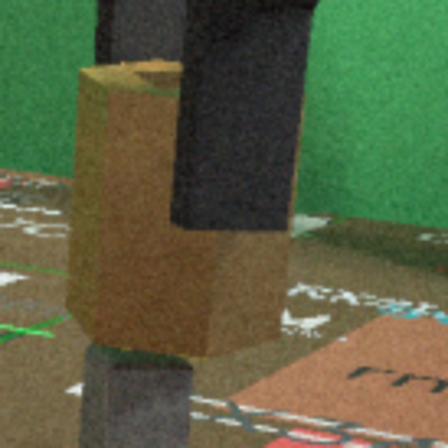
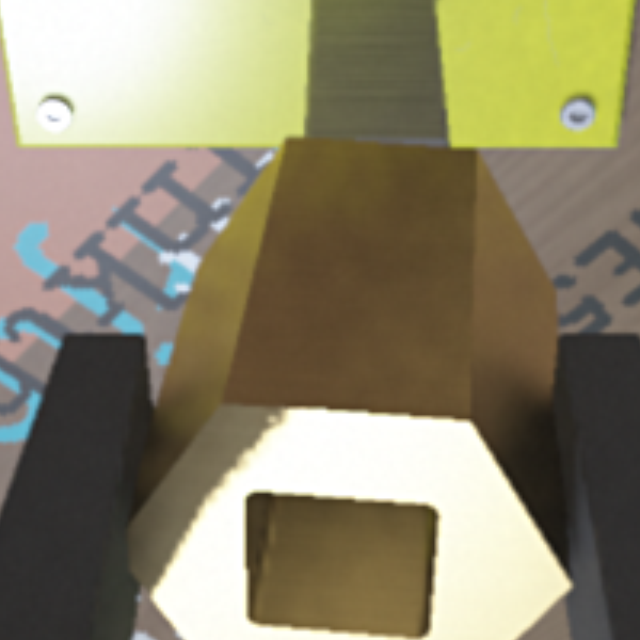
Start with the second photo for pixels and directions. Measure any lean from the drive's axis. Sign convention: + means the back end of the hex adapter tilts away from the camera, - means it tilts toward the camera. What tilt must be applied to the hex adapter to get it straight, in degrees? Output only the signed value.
+2

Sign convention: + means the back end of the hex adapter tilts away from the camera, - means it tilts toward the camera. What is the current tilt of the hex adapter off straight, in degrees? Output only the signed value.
-2

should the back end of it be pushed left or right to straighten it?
right

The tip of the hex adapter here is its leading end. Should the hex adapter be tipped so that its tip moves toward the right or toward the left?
Its tip should move toward the left.

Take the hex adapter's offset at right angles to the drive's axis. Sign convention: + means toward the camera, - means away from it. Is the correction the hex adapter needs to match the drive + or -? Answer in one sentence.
The correction is +.

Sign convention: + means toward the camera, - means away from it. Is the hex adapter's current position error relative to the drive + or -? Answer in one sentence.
The error is -.

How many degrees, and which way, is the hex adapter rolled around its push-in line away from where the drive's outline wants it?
2° clockwise.
